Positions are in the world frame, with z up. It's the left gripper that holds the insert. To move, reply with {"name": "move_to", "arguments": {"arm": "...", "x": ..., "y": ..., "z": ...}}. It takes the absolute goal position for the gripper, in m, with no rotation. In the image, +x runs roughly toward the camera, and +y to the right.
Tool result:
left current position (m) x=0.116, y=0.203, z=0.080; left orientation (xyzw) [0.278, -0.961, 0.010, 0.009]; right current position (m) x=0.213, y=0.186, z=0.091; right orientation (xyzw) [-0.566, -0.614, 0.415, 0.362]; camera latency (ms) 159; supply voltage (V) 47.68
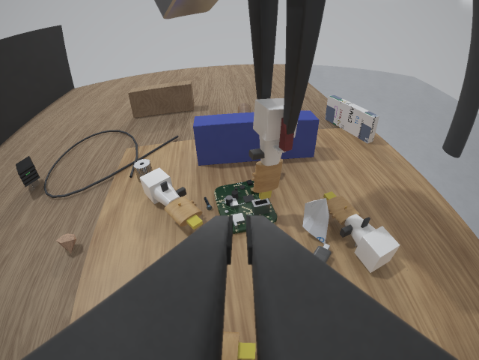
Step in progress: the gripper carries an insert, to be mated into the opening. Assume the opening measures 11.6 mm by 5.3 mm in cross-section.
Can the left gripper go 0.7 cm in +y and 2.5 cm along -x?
{"name": "move_to", "arguments": {"arm": "left", "x": 0.091, "y": 0.210, "z": 0.080}}
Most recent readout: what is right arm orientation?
[-0.566, -0.614, 0.415, 0.362]
